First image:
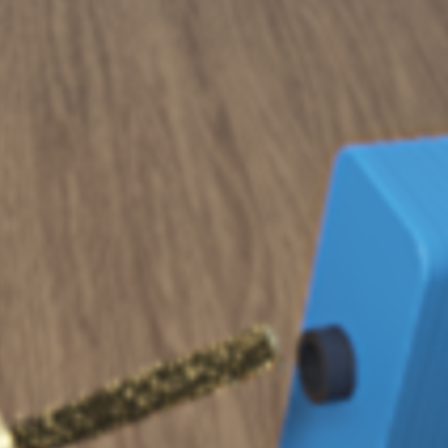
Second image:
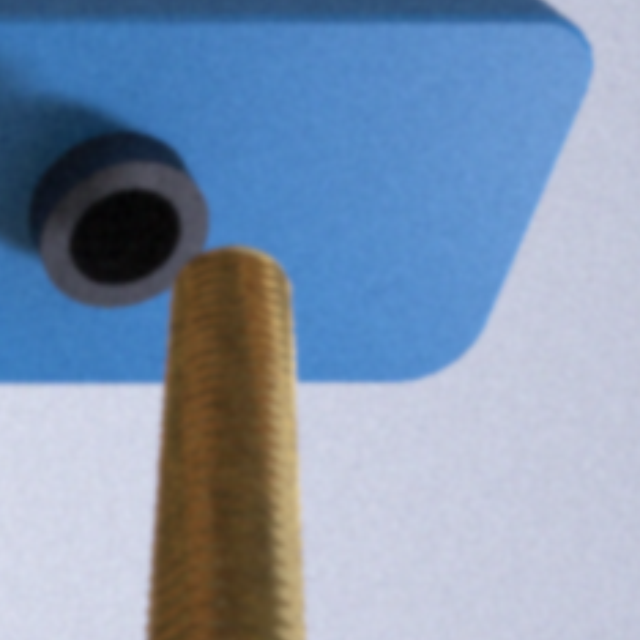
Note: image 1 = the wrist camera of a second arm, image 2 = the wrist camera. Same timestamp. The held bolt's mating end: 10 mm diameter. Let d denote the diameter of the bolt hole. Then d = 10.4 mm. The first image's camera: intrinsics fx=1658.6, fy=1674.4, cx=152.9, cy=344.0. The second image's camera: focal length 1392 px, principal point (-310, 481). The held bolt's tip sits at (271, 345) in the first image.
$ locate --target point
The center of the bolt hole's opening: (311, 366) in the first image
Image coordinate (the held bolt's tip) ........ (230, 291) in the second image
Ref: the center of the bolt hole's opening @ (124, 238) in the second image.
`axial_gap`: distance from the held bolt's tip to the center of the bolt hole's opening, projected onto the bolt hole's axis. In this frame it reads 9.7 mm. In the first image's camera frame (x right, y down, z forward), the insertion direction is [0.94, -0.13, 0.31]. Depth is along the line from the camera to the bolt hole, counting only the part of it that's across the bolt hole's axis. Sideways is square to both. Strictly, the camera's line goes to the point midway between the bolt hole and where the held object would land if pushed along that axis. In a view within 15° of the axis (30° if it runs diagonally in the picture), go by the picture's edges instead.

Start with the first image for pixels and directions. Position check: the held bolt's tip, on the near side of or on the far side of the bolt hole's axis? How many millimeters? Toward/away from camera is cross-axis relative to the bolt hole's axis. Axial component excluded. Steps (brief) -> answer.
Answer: The first image: leading end at (271, 345), bolt hole at (311, 366)
The second image: leading end at (230, 291), bolt hole at (124, 238)
Let g be the gap along the axis, d the offset away from the first image's camera, and s the offset downward in the first image
s ≈ -5.3 mm
In the first image it looks 7.1 mm out along the axis: 0.92 g + 0.4 d = 7.1
In the second image it looks 8.3 mm out along the axis: 0.56 g - 0.82 d + 0.14 s = 8.3
Solving: g = 9.6 mm, d = -4.4 mm
Final answer: near side, 4.4 mm
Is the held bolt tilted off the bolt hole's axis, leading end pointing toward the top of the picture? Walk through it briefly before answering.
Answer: Leading end at (271, 345)
50 mm back along its center line: (32, 439)
If it were straight, that would be at (24, 379)
The difference has a component of 60.8 px toward the bottom of the picture
At about 5.35 px/mm, that's 60.8 / 5.35 = 11.4 mm
Its rear end leans asin(11.4 / 50) = 13° that way, so its leading end points toward the top of the picture
Final answer: yes
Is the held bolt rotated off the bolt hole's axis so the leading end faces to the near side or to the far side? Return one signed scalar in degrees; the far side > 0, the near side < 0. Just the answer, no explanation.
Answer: -11
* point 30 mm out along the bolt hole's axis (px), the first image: (170, 387)
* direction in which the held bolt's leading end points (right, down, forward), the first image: [0.93, -0.36, 0.12]
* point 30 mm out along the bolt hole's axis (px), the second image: (220, 434)
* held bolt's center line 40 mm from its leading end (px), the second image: (225, 600)
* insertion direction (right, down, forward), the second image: [0.00, -0.64, 0.77]
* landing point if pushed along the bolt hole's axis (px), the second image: (198, 236)
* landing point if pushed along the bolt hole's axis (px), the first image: (317, 339)
